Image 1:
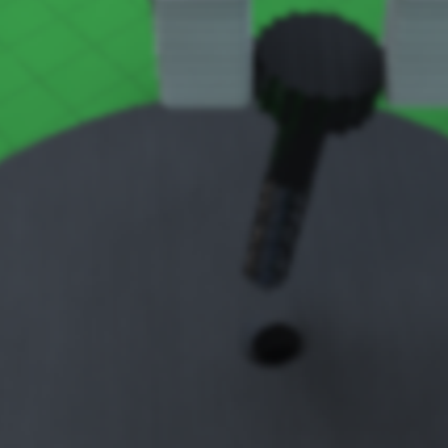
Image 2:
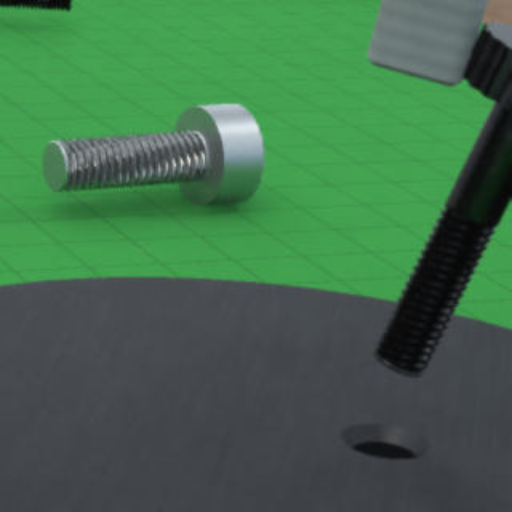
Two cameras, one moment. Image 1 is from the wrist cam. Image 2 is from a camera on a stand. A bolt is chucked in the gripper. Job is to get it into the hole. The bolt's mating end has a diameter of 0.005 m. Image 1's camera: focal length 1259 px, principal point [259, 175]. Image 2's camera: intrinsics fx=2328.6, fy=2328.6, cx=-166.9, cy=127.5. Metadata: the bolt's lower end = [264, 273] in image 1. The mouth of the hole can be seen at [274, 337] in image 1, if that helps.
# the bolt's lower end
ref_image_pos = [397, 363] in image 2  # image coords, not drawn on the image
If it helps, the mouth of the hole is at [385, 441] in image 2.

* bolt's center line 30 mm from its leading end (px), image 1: [320, 59]
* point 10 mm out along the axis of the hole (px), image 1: [260, 279]
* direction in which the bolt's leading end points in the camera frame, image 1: [-0.16, 0.69, 0.71]
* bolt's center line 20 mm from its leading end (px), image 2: [495, 165]
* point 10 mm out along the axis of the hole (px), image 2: [397, 333]
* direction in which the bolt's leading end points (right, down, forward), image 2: [-0.34, 0.88, 0.33]
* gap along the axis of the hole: 6 mm
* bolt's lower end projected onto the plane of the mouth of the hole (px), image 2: [390, 424]
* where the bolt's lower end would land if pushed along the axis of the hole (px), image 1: [273, 306]
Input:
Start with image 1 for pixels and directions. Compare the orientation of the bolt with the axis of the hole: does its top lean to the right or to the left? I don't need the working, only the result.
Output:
right
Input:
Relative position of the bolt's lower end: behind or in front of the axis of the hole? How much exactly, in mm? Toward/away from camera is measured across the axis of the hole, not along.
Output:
behind, 4 mm
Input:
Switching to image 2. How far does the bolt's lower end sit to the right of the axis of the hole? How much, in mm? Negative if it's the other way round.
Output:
0
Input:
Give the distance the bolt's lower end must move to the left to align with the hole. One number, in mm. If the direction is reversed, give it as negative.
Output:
0
